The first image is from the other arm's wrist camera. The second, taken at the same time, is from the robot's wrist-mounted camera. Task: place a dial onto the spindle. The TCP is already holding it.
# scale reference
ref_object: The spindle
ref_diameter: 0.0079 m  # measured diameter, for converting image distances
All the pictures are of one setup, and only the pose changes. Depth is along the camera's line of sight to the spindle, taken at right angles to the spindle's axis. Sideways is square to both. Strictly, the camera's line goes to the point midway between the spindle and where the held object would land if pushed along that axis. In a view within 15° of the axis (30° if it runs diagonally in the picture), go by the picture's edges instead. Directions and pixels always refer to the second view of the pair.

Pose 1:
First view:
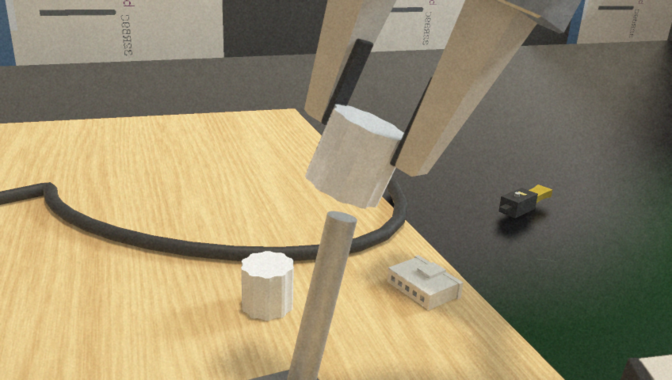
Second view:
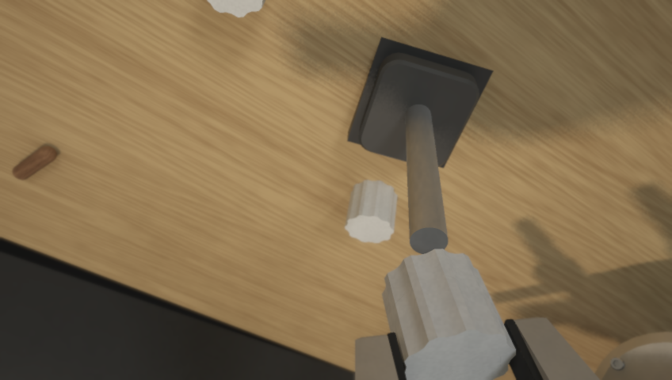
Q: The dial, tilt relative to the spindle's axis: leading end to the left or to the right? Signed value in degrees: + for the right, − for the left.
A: -11

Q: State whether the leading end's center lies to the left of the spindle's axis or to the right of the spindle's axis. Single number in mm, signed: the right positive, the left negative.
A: -0.5

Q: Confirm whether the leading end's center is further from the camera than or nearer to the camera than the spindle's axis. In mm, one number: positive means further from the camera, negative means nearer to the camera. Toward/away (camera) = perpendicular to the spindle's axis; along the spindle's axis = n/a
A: 4.0

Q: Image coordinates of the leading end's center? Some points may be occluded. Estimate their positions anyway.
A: (429, 284)

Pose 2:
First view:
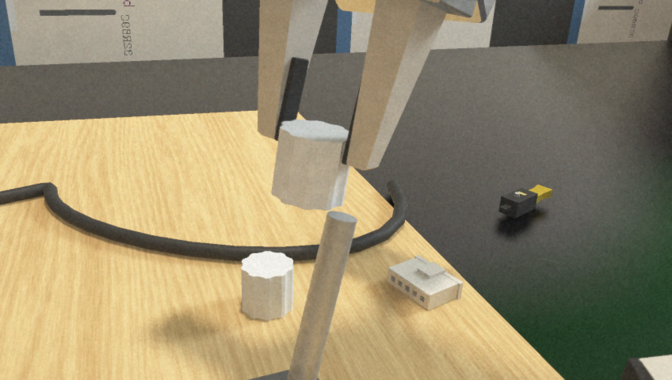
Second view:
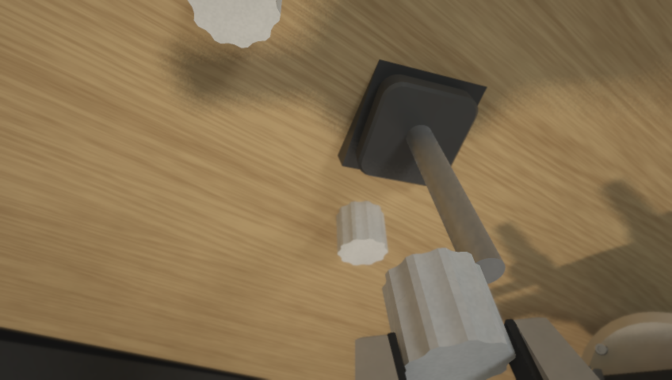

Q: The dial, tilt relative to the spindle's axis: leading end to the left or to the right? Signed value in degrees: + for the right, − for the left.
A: 3

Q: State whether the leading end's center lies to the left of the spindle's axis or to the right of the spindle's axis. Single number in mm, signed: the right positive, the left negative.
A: -10.6

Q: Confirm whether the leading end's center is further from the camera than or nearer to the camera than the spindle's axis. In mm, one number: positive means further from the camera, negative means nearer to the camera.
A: -5.7

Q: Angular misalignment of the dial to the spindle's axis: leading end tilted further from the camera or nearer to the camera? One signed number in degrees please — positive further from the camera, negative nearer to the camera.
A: -7

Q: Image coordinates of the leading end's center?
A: (430, 278)
